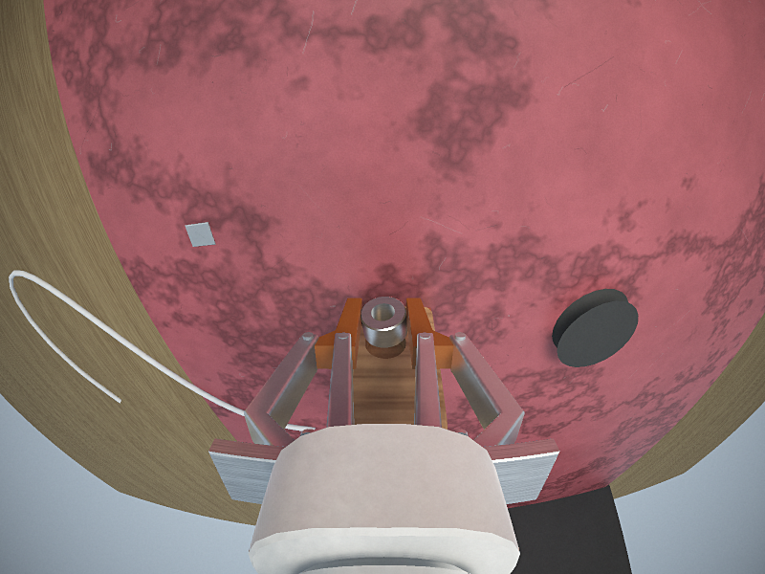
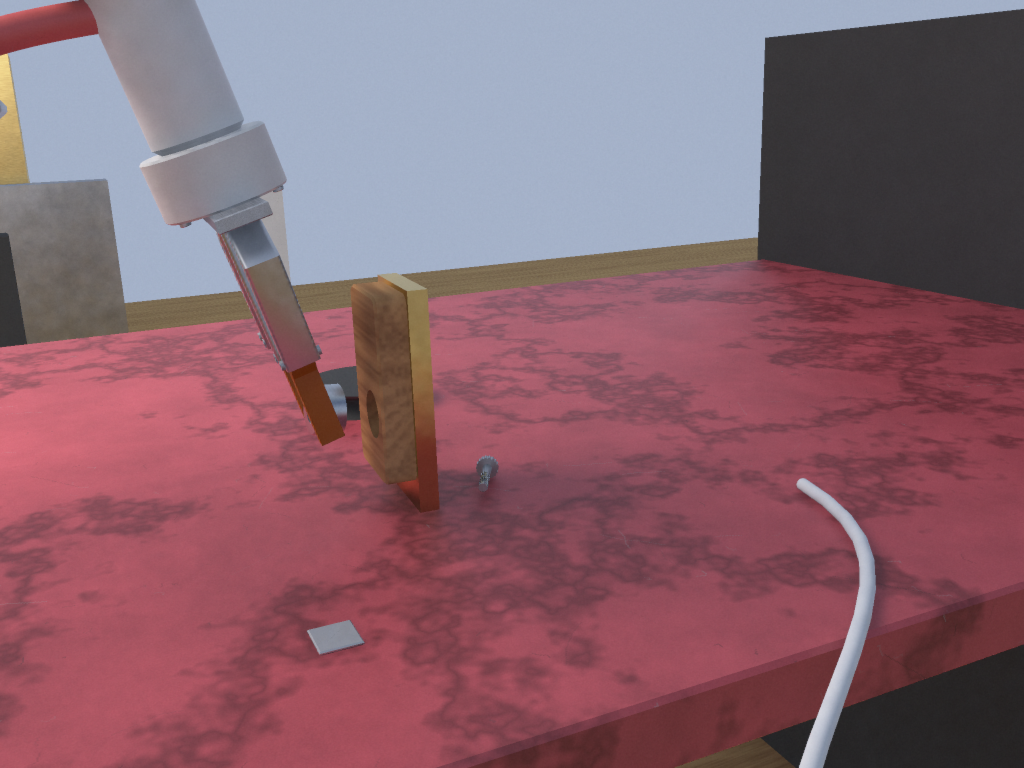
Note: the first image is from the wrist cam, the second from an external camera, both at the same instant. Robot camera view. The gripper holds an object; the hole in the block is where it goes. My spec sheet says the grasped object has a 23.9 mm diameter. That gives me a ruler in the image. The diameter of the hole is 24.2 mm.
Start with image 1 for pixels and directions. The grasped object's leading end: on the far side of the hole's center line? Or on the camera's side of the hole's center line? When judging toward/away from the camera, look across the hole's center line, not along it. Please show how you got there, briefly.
Image 1: leading end at (385, 330), hole at (385, 342)
Image 2: leading end at (339, 408), hole at (372, 414)
Let g be the gap along the axis, d the offset away from image 1's camera, and s the offset to the right in image 1
s ≈ 0.1 mm
In image 1 it looks 6.8 mm out along the axis: 0.67 g + 0.74 d = 6.8
In image 2 it looks 15.6 mm out along the axis: 0.98 g + 0.07 d + 0.21 s = 15.6
Solving: g = 16.3 mm, d = -5.6 mm
So: Camera's side
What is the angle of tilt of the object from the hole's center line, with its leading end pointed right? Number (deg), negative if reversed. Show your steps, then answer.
Leading end at (385, 330)
10 mm back along its center line: (383, 317)
If it were straight, that would be at (385, 316)
The difference has a component of 1.9 px left
At about 1.92 px/mm, that's 1.9 / 1.92 = 1.0 mm
Its back end leans asin(1.0 / 10) = 6° that way, so its leading end points right
So: 6
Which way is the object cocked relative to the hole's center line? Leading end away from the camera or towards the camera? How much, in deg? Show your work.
If it were straight, the object would be seen about 44° from end-on
It's seen about 40° from end-on
Its back end leans 44 - 40 = 4° towards the camera, so its leading end points away from the camera
So: Away, 4°
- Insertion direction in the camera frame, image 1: [0.00, 0.77, 0.63]
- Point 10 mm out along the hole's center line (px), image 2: (352, 416)
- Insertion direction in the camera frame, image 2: [0.93, -0.13, 0.35]
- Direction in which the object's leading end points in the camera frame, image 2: [0.88, -0.08, 0.46]
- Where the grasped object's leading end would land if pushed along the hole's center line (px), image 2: (371, 403)
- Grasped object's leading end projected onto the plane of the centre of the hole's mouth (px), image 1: (385, 349)
